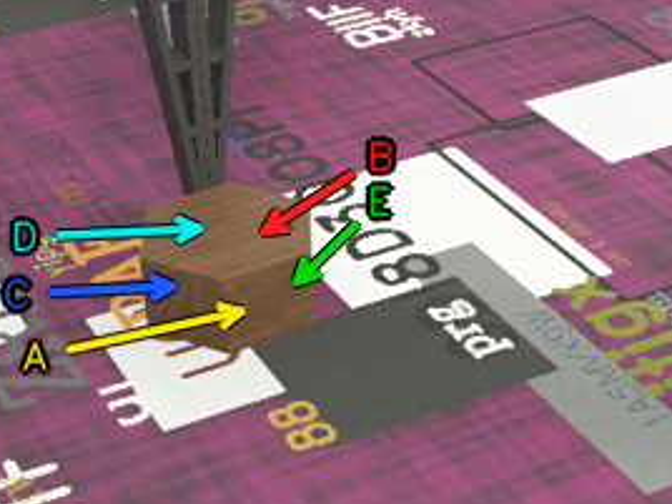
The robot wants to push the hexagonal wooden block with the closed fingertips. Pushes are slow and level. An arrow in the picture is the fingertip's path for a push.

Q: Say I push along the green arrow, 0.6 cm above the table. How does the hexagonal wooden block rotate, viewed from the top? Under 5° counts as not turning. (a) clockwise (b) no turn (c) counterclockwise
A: a
